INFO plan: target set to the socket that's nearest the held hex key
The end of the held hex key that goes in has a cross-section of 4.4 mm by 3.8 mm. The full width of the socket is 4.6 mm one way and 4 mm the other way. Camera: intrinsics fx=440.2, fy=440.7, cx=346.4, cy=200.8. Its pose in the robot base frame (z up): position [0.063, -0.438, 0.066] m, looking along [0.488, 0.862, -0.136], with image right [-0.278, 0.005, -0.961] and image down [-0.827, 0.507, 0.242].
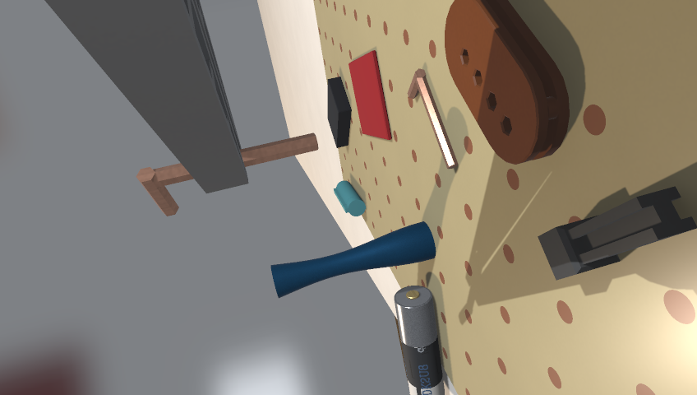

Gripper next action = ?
It's lined up and straight, so guide it straight in.
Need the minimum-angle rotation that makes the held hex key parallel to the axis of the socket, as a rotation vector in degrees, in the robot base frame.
[0, 0, 0]
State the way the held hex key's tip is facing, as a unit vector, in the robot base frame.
[0.00, 0.00, -1.00]
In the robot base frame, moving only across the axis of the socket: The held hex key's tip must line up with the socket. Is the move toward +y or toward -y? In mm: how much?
0.0 mm
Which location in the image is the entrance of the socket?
x=491, y=101
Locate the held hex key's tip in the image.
x=316, y=141
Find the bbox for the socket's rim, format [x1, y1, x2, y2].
[486, 92, 495, 109]
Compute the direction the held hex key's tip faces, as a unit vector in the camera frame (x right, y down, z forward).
[0.96, -0.24, 0.14]
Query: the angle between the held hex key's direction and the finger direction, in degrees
90°
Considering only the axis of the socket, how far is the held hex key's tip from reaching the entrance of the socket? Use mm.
46.6 mm
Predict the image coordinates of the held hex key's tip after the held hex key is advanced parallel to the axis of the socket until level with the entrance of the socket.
x=491, y=100
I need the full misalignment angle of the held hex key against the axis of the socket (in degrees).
0°
